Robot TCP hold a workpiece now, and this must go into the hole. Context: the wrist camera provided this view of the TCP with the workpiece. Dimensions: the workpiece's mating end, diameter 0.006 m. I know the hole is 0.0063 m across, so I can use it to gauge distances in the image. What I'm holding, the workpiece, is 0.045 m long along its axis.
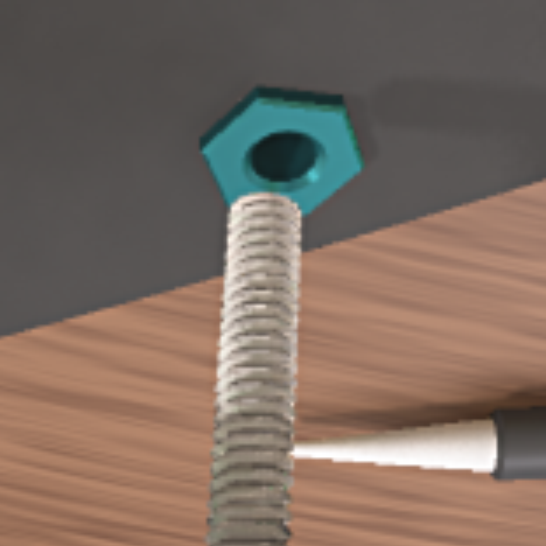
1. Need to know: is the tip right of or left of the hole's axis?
Left
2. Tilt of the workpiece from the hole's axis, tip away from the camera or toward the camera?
Toward
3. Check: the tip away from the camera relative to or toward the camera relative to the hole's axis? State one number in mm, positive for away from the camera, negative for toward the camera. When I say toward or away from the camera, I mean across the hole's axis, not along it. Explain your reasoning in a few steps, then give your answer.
Tip at (265, 212), hole at (284, 162)
Gap along the axis ≈ 11.1 mm
Pushed straight in, it lands at (251, 123)
Its miss has a component of 43.8 px toward the camera
Scale that way ≈ 8.33 px/mm
Offset = 43.8 / 8.33 = 5.3 mm
So: -5.3
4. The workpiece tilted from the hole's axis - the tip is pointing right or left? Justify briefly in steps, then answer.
Tip at (265, 212)
20 mm back along its center line: (253, 437)
If it were straight, that would be at (298, 415)
The difference has a component of 49.0 px left
At about 14.26 px/mm, that's 49.0 / 14.26 = 3.4 mm
Its rear end leans asin(3.4 / 20) = 10° that way, so its tip points right
So: Right
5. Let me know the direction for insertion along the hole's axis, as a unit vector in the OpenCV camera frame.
[-0.14, -0.66, 0.74]
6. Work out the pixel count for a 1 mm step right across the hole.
11.0
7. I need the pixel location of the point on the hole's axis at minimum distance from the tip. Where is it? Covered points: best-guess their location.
(301, 251)
